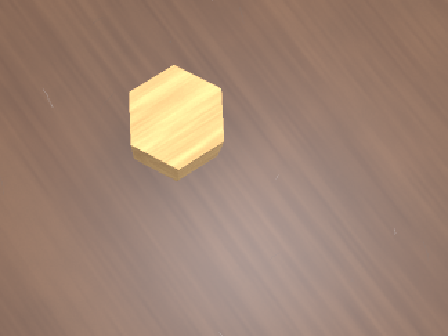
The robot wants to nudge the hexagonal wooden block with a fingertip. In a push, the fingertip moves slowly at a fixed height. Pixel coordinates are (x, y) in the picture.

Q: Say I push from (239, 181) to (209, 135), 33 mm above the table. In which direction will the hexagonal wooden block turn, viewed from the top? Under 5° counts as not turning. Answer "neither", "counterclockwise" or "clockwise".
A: counterclockwise
